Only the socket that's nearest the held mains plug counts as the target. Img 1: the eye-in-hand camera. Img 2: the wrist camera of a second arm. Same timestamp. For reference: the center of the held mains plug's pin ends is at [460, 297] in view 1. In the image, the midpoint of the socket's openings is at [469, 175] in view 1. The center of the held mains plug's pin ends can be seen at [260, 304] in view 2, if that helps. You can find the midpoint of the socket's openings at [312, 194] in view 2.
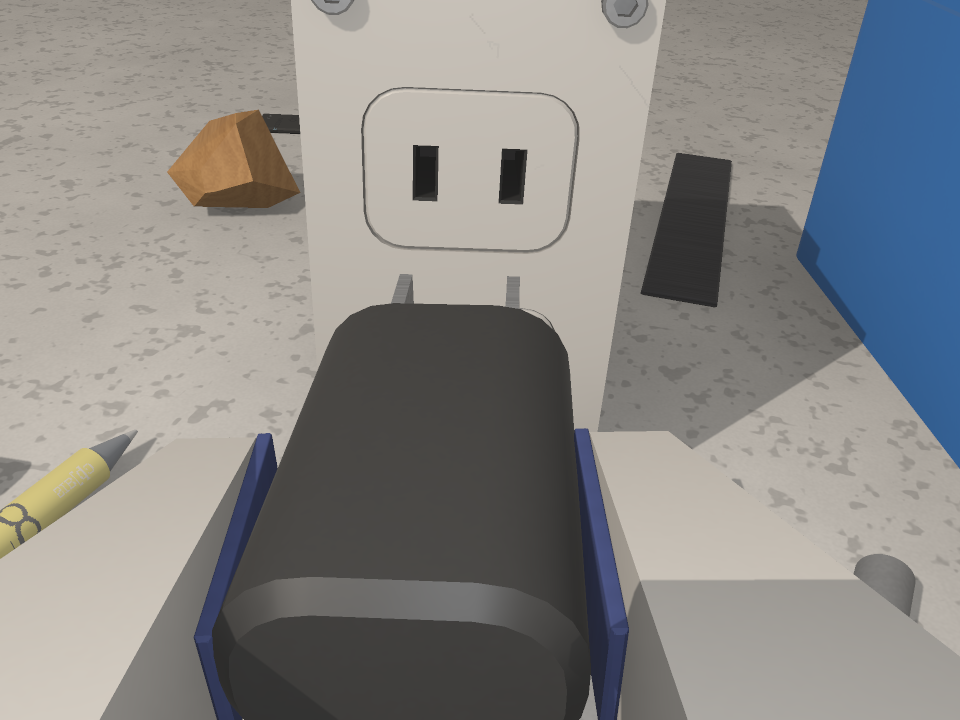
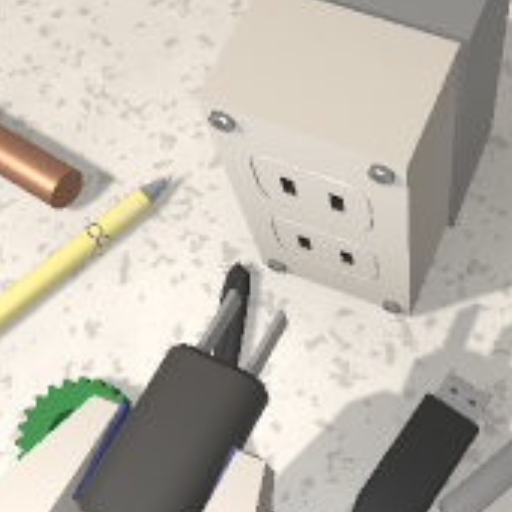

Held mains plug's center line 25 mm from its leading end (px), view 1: [441, 416]
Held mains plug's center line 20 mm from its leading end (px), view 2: [216, 380]
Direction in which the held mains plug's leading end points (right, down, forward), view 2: [0.42, -0.80, 0.43]
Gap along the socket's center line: 28.8 mm
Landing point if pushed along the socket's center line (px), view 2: [310, 200]
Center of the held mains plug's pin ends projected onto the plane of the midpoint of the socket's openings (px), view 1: [460, 199]
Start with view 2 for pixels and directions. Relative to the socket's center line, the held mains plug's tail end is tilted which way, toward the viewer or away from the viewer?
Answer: Toward
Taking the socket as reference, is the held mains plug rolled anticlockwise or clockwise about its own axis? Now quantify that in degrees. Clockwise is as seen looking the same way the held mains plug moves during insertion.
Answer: 3° anticlockwise
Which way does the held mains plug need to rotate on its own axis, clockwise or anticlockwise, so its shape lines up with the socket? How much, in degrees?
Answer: 3° clockwise
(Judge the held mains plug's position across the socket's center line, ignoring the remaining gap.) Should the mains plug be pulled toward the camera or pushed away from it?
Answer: pulled
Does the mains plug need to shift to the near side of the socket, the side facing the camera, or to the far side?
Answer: near
